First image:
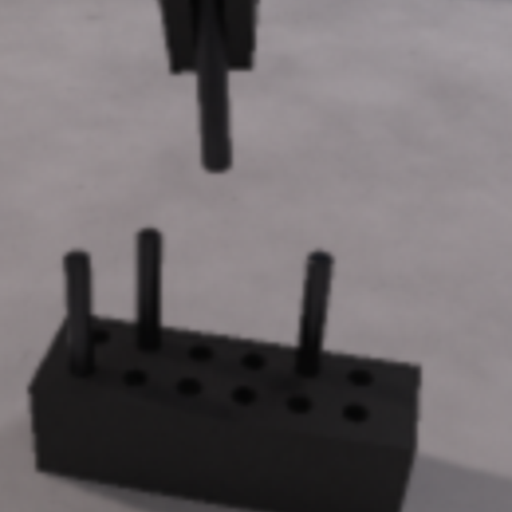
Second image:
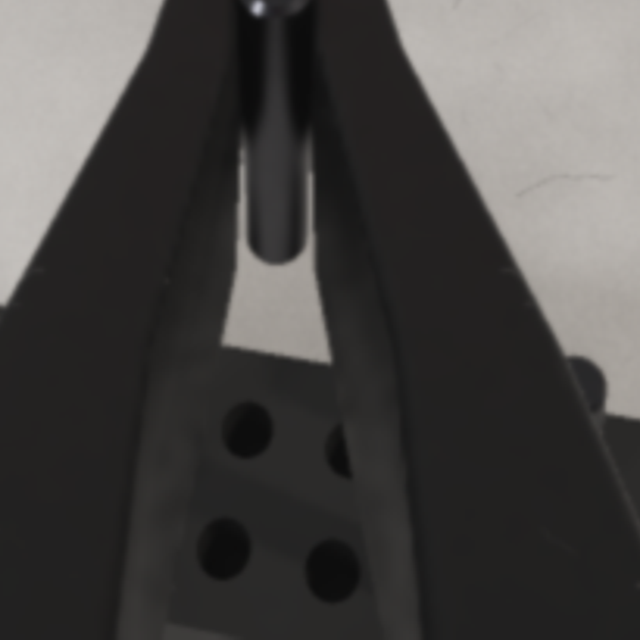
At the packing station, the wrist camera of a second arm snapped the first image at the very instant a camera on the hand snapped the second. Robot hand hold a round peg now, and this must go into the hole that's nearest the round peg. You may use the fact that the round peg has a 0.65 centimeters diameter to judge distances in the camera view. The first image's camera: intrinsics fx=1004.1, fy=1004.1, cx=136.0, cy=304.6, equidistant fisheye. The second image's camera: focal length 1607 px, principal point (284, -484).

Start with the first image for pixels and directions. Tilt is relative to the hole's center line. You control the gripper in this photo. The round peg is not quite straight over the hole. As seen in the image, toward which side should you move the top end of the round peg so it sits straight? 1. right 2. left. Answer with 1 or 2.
1

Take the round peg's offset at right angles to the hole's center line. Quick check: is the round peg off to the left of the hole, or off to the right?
It's off to the right.

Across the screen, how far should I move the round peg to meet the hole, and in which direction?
4 mm to the left

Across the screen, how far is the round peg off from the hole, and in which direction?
4 mm to the right
